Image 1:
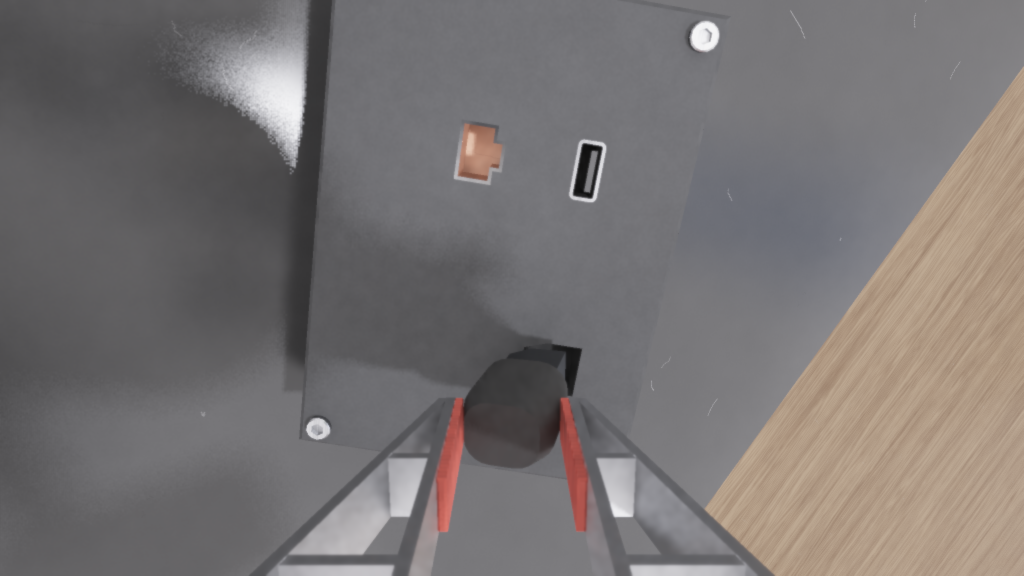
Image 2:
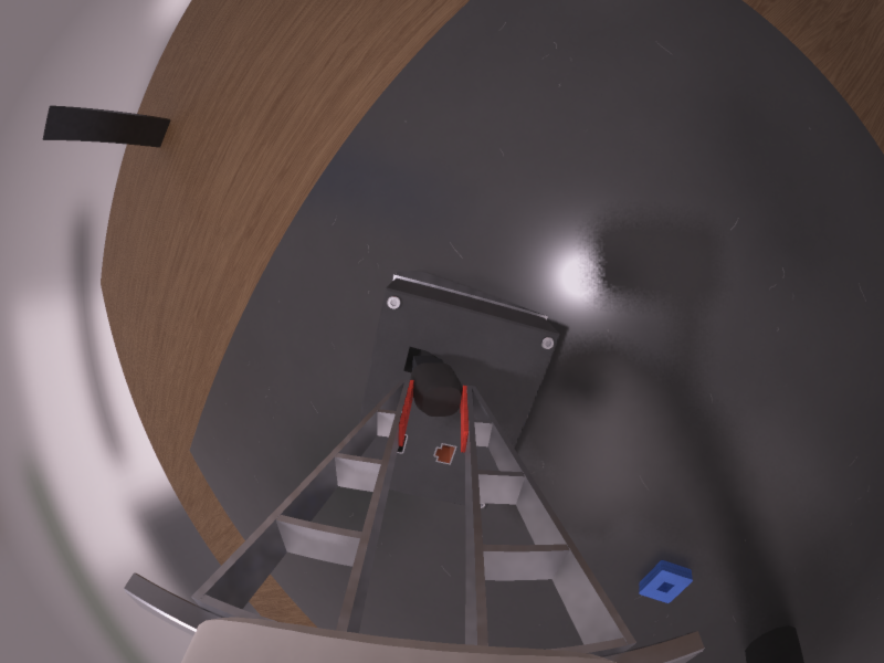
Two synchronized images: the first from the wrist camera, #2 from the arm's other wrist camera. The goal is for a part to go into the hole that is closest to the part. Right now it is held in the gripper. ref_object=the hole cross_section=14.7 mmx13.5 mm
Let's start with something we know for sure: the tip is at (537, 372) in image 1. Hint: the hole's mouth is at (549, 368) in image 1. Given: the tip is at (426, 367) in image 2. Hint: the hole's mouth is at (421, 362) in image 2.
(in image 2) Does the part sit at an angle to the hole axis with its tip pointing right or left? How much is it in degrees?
Left, 14.4 degrees

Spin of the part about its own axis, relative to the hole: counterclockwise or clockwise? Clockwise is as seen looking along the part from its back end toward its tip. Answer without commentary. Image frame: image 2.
Counterclockwise

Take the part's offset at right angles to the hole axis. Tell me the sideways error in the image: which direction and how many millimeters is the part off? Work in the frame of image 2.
Right, 3.3 mm

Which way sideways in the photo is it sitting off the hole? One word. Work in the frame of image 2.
right

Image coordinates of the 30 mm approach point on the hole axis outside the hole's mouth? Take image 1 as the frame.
(556, 425)

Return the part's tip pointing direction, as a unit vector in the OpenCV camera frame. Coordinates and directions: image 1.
[0.26, -0.24, 0.94]

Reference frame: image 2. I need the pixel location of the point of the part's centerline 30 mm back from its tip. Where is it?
(440, 398)

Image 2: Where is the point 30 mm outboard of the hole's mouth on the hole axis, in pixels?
(415, 390)

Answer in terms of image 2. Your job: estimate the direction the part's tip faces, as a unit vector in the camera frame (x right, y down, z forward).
[-0.22, -0.32, 0.92]

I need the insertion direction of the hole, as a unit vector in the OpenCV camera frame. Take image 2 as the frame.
[0.03, -0.30, 0.95]

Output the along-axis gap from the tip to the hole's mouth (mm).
4.3 mm

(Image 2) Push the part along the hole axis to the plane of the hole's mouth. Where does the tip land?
(427, 364)

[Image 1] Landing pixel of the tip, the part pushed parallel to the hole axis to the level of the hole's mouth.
(536, 366)

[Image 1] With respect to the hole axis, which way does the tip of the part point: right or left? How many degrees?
Right, 14.2 degrees

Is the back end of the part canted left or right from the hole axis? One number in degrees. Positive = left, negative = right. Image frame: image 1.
14.2
